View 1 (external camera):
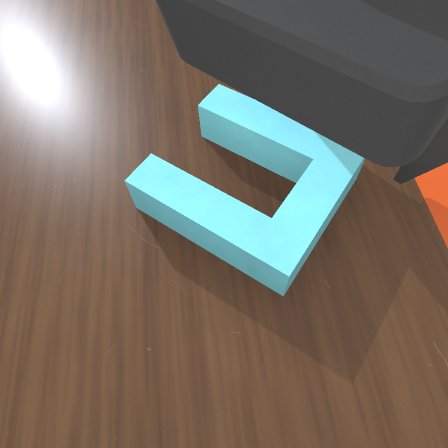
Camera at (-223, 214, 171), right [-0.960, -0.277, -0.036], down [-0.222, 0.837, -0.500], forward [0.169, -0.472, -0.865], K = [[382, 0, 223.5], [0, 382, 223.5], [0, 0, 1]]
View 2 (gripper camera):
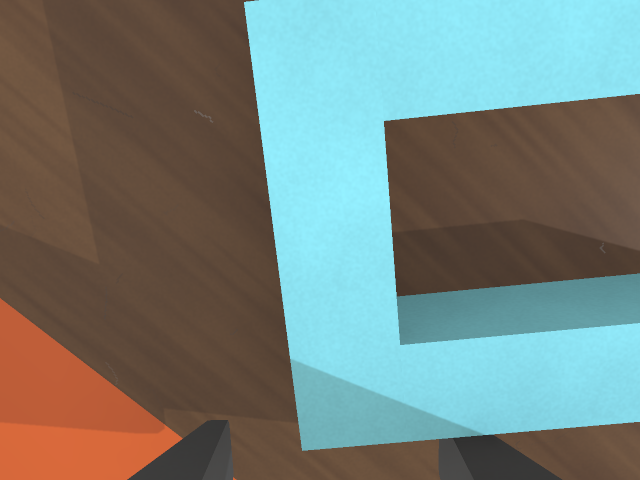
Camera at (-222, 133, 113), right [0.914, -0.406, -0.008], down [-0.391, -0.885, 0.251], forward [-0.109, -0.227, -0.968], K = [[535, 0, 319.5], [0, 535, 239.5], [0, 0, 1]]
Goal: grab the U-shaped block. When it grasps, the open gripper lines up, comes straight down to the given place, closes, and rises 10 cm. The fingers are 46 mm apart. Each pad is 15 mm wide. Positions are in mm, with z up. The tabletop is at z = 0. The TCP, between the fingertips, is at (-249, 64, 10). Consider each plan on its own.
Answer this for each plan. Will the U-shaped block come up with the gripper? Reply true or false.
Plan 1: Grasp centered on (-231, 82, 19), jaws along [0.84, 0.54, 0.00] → true
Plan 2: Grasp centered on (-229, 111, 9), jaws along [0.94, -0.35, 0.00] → true
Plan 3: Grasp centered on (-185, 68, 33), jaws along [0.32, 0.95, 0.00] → false
